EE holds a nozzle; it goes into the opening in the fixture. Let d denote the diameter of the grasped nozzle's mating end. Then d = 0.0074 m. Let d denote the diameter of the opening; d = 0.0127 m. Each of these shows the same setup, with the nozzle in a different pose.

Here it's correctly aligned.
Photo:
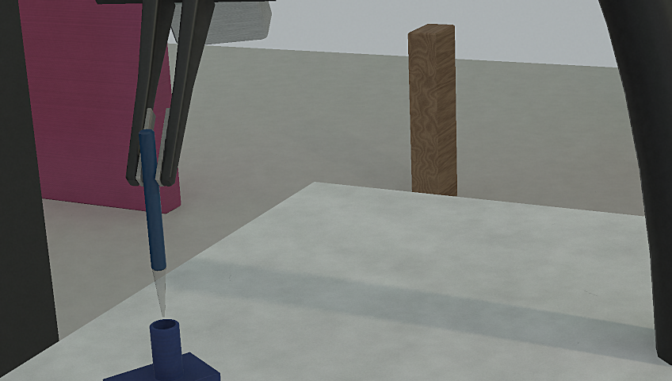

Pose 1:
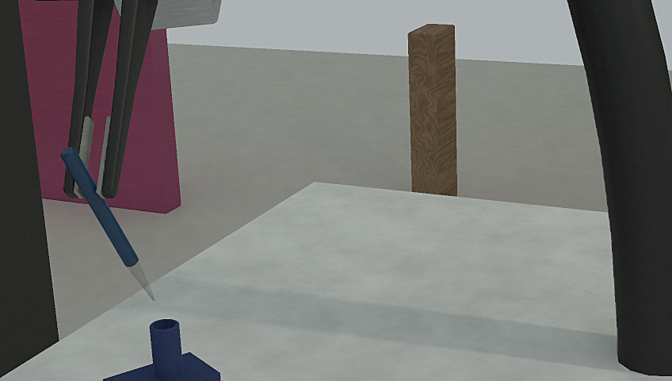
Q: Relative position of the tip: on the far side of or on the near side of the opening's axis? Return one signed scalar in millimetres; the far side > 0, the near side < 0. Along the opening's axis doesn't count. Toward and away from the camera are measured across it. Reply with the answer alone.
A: 7
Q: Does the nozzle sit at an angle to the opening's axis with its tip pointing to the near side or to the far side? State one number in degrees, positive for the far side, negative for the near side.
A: 15
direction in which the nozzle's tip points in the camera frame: [0.34, 0.76, 0.55]

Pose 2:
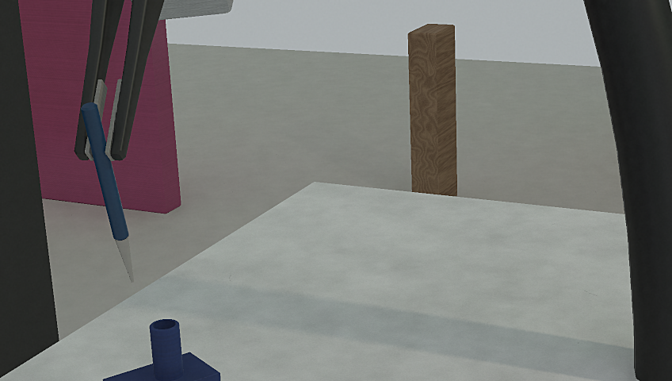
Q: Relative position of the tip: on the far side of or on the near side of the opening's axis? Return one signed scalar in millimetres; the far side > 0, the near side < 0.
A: -5
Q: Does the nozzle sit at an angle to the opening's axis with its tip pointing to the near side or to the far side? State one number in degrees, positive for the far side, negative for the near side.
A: 11
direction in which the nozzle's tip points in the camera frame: [0.13, 0.87, 0.48]

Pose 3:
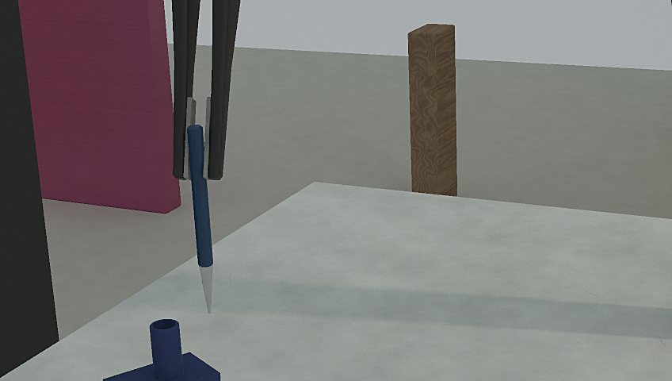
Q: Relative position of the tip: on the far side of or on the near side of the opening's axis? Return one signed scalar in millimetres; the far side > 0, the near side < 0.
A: -7
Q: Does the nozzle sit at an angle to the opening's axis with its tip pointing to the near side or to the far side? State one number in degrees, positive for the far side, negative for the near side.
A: 0
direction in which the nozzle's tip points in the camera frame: [0.04, 0.95, 0.30]

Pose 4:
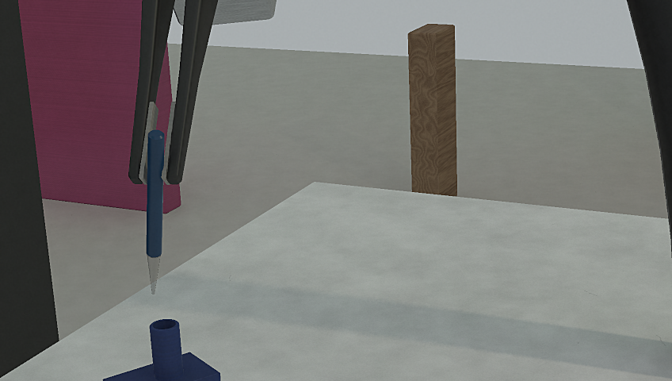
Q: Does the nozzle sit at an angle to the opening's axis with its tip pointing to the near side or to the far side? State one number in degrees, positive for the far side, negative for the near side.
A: 20
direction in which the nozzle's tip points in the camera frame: [-0.10, 0.80, 0.59]

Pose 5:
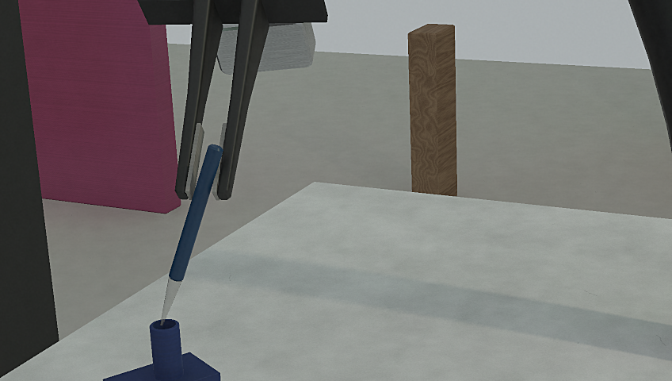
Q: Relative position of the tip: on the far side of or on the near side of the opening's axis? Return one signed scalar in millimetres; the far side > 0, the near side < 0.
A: -4
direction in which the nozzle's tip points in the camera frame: [-0.31, 0.92, 0.26]

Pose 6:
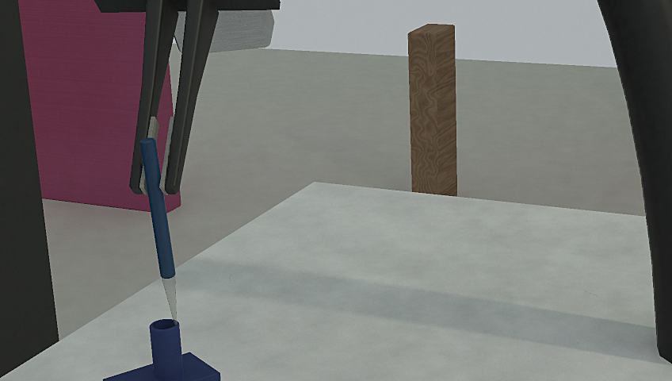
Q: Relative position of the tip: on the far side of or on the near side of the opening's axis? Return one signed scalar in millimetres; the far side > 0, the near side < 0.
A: -1
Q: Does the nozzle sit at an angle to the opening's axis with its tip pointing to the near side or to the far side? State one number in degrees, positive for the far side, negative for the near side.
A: -1
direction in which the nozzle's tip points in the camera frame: [0.10, 0.95, 0.29]

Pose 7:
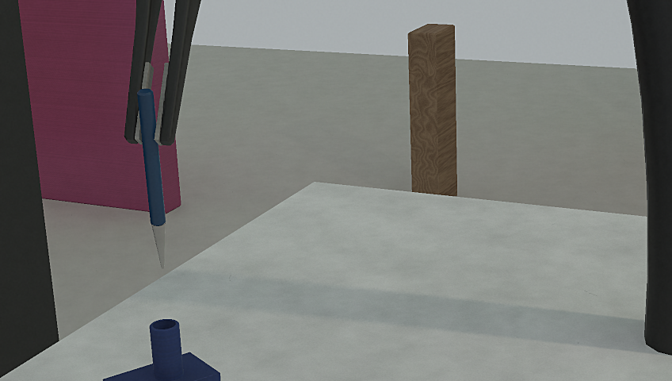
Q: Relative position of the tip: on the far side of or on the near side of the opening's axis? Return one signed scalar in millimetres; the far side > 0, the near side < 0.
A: 10
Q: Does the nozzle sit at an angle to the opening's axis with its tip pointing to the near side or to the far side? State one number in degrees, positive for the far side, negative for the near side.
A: 10
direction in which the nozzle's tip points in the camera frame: [0.02, 0.89, 0.46]
